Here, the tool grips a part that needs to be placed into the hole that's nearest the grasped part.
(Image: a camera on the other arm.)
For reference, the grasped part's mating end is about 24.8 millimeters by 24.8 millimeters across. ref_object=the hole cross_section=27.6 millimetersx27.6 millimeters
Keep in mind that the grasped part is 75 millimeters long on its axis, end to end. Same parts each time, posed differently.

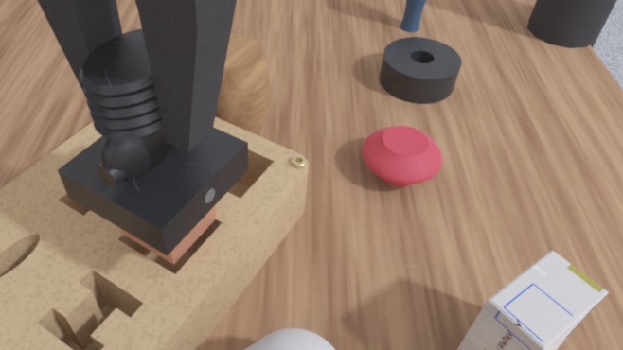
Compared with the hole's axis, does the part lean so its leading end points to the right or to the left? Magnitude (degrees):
0°

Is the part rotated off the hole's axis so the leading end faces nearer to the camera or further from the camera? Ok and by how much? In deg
0°

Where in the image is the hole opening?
(170, 231)

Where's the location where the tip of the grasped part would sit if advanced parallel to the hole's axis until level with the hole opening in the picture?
(170, 231)

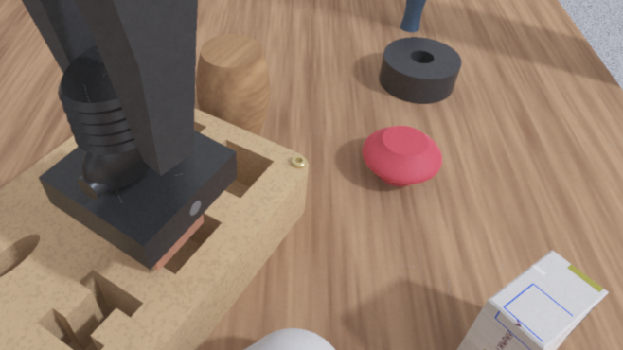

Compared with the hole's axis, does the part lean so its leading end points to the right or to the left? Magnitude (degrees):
0°

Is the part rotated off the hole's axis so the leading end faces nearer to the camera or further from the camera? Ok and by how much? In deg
further, 4°

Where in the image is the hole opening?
(170, 231)

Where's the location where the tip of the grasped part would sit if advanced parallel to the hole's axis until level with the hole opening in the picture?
(157, 237)

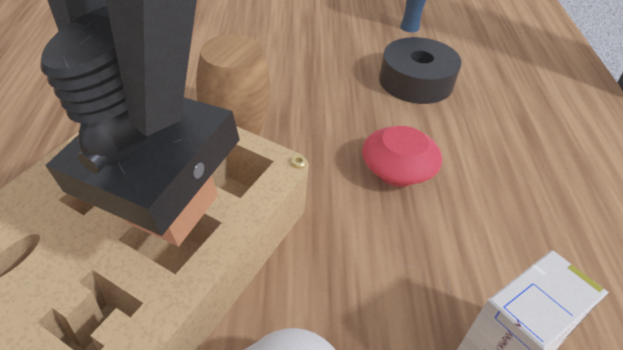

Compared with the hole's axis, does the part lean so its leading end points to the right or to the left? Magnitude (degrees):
right, 9°

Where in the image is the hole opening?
(170, 231)

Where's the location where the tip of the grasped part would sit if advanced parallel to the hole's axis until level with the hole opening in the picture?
(175, 225)

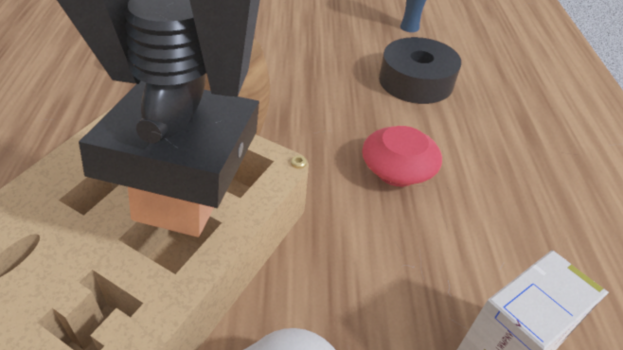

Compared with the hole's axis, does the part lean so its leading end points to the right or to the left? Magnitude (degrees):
left, 7°

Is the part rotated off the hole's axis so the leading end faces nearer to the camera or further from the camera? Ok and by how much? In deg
nearer, 6°

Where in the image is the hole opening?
(170, 231)

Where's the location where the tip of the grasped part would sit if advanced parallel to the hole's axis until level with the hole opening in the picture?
(182, 229)

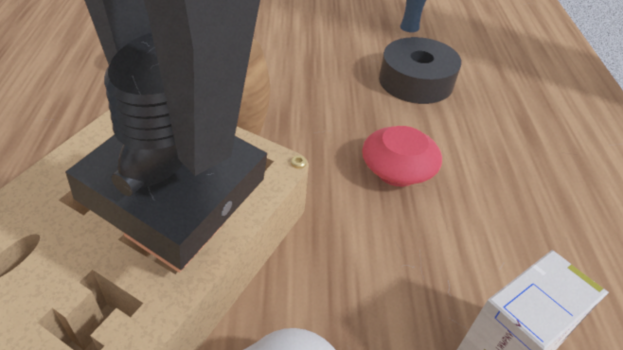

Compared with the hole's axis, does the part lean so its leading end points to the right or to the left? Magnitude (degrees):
left, 4°

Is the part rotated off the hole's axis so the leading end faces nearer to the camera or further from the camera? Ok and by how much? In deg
further, 4°

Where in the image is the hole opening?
(170, 231)

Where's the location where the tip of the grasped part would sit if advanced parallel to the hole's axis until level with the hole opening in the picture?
(177, 244)

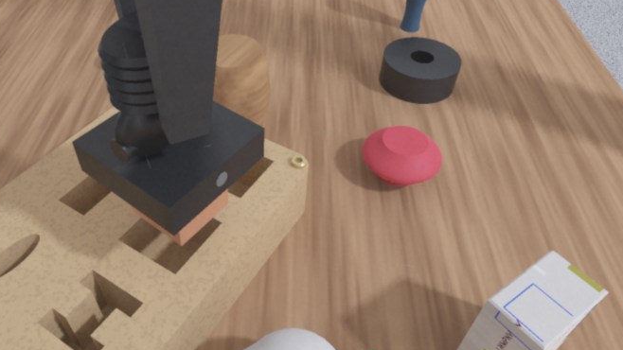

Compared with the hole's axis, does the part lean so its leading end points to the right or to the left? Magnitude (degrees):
left, 1°

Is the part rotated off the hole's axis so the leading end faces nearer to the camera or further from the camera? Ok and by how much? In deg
further, 1°

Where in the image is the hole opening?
(170, 231)

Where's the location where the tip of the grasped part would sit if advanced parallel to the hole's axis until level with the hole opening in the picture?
(183, 222)

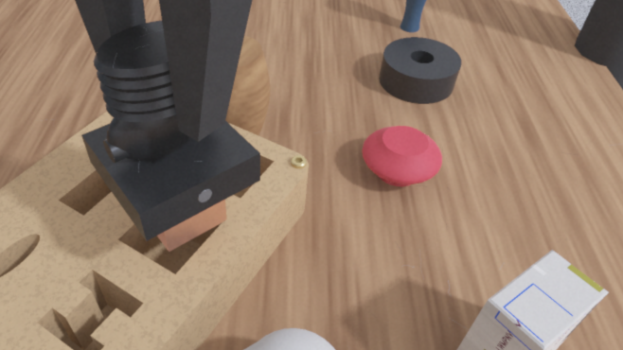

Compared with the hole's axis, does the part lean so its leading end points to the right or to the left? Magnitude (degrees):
0°

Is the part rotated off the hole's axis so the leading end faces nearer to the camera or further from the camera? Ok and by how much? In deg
0°

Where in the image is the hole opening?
(170, 231)

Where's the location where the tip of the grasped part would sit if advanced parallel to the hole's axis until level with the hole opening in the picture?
(182, 219)

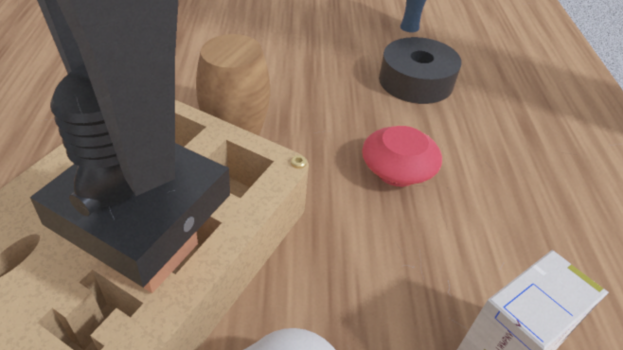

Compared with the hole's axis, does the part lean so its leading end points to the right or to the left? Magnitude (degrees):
left, 1°

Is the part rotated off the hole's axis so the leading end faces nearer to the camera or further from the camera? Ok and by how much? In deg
nearer, 1°

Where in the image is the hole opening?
(170, 231)

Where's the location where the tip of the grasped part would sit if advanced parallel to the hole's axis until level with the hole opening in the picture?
(149, 254)
